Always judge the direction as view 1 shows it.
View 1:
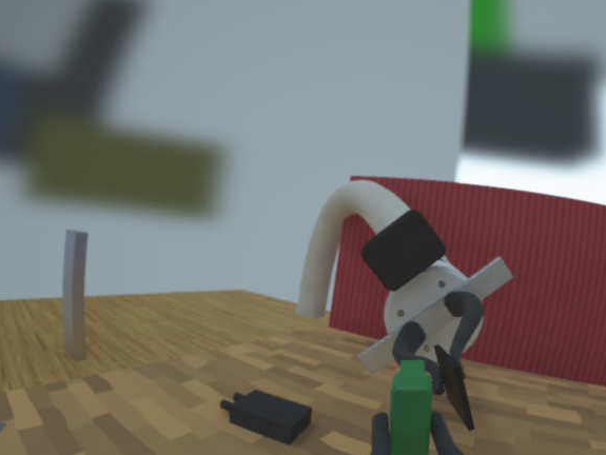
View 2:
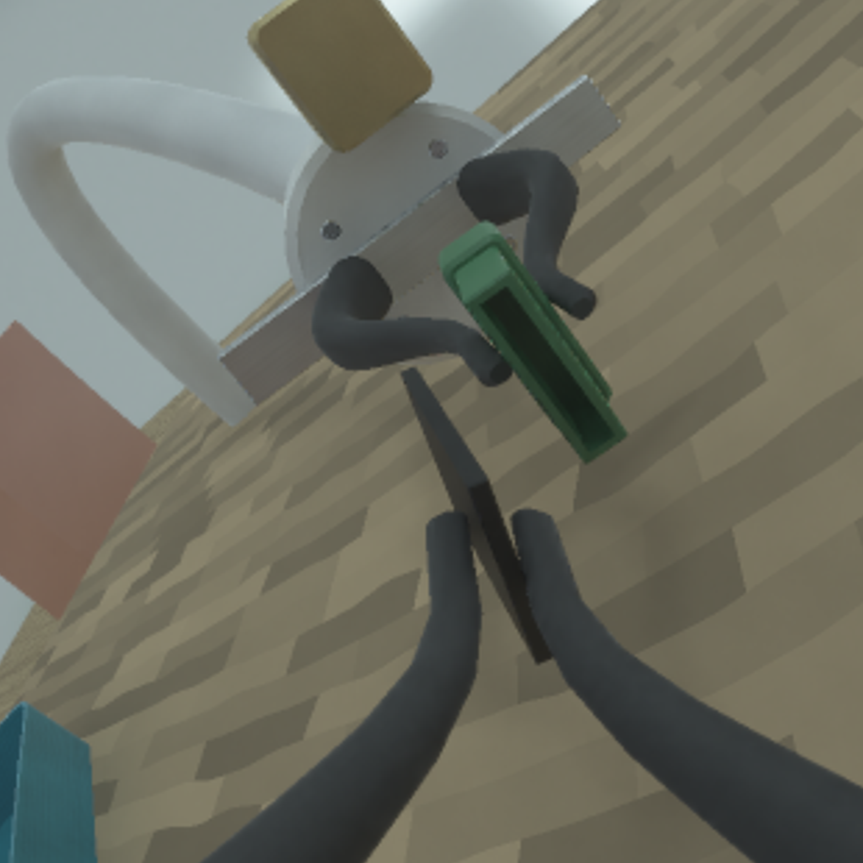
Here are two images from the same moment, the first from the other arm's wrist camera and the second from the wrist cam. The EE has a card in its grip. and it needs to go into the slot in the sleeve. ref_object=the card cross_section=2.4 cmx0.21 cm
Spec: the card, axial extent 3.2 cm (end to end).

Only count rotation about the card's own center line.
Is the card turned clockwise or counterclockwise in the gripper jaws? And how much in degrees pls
clockwise, 20°
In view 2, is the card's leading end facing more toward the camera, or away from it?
away
